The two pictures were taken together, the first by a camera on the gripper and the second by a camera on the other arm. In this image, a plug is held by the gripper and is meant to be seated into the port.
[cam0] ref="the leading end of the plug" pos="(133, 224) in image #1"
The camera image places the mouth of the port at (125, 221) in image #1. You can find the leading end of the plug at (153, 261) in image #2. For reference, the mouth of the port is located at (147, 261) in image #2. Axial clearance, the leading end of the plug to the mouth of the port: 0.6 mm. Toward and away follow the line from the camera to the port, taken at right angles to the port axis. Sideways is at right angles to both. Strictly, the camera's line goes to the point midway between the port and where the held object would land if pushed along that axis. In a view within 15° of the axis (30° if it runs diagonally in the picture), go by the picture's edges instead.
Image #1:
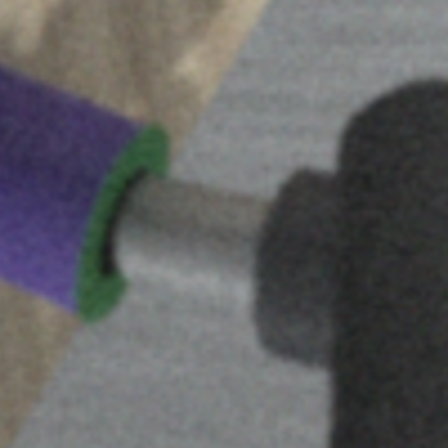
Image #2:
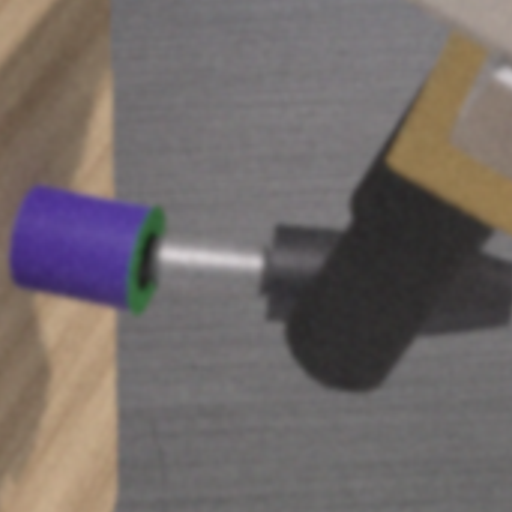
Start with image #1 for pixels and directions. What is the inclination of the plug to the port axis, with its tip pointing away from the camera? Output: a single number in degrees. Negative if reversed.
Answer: 11
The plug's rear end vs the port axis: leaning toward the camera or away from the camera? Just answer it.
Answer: Toward
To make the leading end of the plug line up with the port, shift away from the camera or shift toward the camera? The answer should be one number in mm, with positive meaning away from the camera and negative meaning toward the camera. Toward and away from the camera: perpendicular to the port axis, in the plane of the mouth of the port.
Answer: 0.1
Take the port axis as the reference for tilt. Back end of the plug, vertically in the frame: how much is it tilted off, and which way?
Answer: 8°, up
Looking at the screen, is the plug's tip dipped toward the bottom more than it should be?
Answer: Yes
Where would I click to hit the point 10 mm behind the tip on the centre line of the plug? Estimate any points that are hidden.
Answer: (278, 256)
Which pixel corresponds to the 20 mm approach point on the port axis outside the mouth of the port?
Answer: (433, 358)
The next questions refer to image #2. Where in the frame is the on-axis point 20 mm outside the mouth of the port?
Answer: (354, 303)
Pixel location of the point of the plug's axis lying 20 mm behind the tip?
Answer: (367, 281)
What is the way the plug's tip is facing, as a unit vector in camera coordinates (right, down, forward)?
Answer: [-0.98, -0.10, 0.14]
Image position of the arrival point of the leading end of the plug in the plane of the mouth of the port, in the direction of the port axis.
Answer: (147, 260)
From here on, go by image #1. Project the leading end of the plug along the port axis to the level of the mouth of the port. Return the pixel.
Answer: (124, 220)
